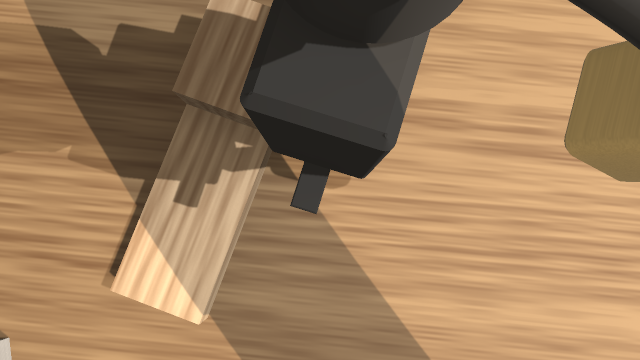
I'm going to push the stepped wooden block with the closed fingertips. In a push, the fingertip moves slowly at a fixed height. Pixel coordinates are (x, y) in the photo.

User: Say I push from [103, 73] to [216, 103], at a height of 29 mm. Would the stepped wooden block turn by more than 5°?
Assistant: Yes.
